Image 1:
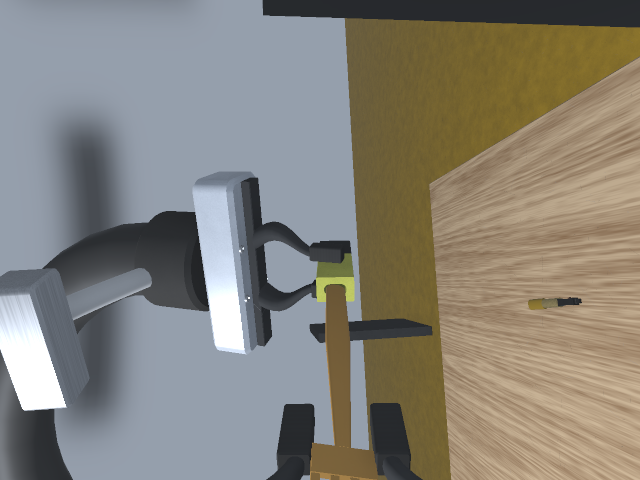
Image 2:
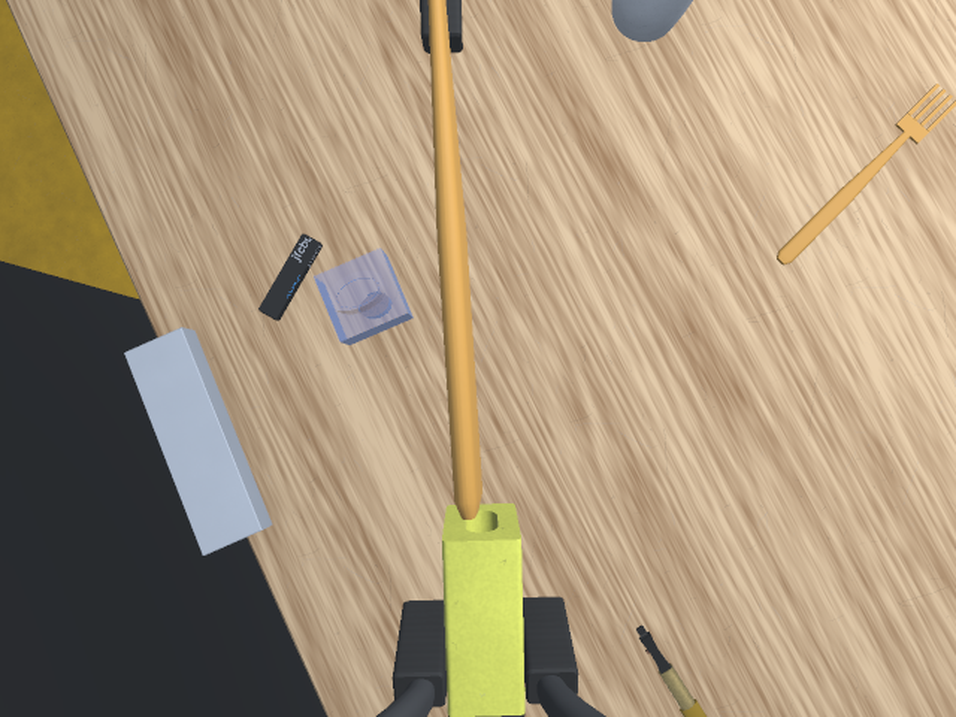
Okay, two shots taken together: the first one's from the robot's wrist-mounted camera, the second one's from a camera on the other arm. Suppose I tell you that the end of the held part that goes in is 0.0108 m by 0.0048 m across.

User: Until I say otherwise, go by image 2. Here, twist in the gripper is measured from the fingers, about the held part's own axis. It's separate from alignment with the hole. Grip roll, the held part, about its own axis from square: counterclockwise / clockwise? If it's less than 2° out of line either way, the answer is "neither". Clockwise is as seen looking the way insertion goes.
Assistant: clockwise
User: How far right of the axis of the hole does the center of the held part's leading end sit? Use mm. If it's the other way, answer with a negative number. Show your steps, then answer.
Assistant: Leading end at (470, 514), hole at (481, 520)
Gap along the axis ≈ 1.3 mm
Pushed straight in, it lands at (470, 521)
Its miss has a component of 10.9 px left
Scale that way ≈ 4.75 px/mm
Offset = 10.9 / 4.75 = 2.3 mm
=> -2.3
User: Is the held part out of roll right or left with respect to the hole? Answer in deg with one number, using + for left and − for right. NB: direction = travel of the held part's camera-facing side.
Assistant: 11
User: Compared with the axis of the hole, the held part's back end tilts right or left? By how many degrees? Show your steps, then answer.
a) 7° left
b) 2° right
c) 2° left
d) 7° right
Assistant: Leading end at (470, 514)
50 mm back along its center line: (454, 275)
If it were straight, that would be at (463, 275)
The difference has a component of 8.3 px left
At about 4.92 px/mm, that's 8.3 / 4.92 = 1.7 mm
Its back end leans asin(1.7 / 50) = 2° that way, so its leading end points right
=> c
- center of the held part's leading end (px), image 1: (335, 287)
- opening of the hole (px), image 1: (335, 289)
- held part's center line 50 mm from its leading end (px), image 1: (337, 332)
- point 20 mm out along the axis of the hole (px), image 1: (335, 306)
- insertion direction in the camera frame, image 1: [0.03, -0.33, 0.94]
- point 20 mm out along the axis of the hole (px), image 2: (478, 427)
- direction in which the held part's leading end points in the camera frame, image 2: [0.06, 1.00, 0.08]
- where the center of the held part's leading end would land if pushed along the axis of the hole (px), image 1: (335, 286)
